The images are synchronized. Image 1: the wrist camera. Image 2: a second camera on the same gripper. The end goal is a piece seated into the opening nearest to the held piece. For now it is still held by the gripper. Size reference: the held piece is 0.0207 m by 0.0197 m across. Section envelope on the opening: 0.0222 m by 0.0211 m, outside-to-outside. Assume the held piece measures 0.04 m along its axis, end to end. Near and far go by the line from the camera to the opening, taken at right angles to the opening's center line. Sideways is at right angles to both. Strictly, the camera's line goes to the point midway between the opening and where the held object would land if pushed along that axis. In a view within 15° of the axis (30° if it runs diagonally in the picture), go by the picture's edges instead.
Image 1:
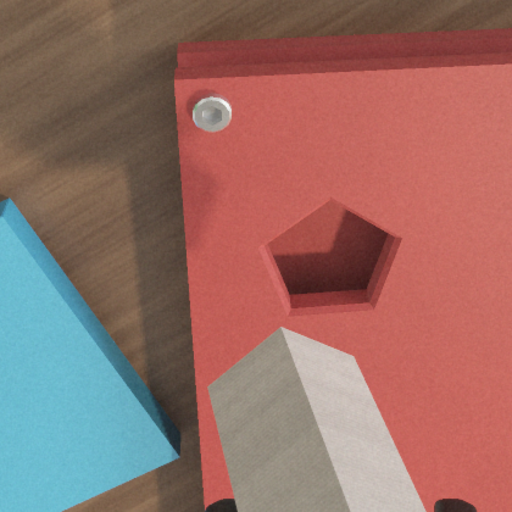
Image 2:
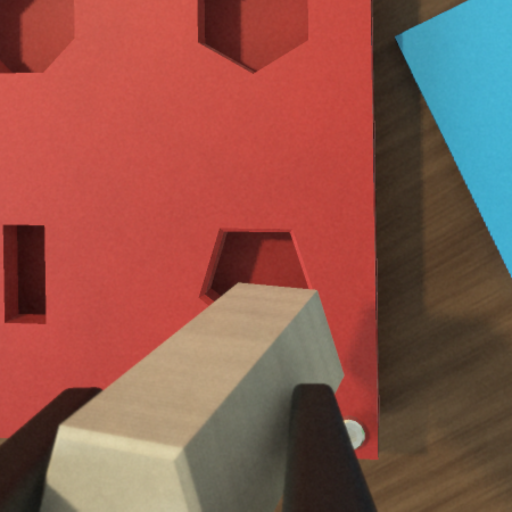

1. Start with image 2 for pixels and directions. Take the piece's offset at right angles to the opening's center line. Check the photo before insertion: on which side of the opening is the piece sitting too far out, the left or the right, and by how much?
The right, 8.6 mm
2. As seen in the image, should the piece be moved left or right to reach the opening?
Left
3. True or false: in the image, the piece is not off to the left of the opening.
True
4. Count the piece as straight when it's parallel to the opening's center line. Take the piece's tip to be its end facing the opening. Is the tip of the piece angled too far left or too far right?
Too far right
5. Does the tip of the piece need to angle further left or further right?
Further left
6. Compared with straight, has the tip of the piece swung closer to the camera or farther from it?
closer
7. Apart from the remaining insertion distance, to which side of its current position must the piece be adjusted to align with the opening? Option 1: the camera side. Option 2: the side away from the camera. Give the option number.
2
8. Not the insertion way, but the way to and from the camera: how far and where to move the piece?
5.1 mm farther from the camera
